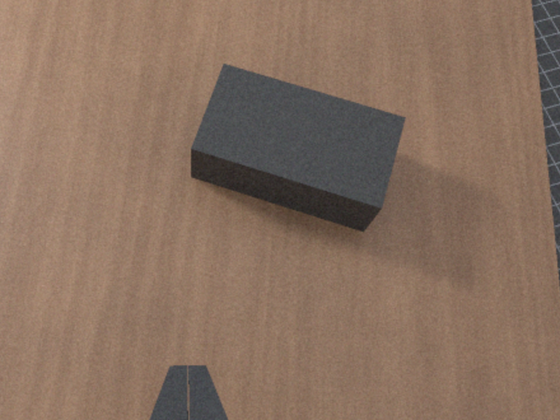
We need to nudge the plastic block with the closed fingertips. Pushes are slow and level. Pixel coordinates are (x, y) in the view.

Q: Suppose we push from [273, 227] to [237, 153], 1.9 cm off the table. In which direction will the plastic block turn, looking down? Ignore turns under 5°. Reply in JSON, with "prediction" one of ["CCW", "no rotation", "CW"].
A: {"prediction": "CW"}
